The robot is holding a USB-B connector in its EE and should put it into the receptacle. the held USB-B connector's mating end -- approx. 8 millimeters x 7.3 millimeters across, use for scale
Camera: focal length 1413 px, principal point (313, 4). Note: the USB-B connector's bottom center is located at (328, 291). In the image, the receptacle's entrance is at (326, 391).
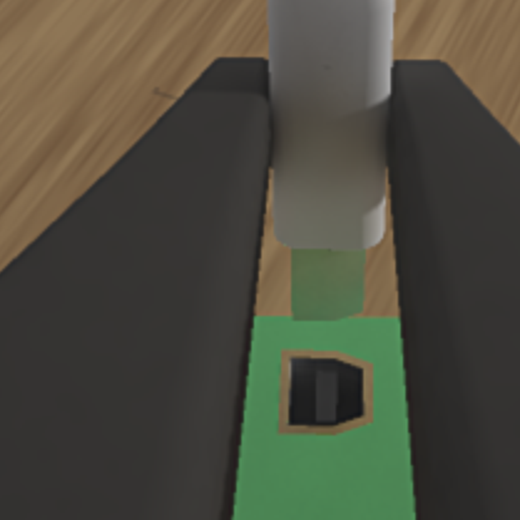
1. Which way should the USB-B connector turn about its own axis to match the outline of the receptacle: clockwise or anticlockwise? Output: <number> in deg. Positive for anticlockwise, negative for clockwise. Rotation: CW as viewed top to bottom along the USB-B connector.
0
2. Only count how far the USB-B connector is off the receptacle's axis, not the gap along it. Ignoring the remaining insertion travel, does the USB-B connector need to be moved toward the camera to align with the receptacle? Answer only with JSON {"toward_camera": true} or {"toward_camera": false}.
{"toward_camera": true}
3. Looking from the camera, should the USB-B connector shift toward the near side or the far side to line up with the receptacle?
Near side
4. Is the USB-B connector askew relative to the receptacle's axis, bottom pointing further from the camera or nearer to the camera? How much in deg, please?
nearer, 1°
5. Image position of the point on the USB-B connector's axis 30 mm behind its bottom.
(330, 74)
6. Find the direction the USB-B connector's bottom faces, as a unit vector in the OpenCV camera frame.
[0.00, 0.78, 0.62]
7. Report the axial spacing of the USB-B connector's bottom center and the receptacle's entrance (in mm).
11.9 mm
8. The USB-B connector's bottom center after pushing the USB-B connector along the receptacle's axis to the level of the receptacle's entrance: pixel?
(327, 362)
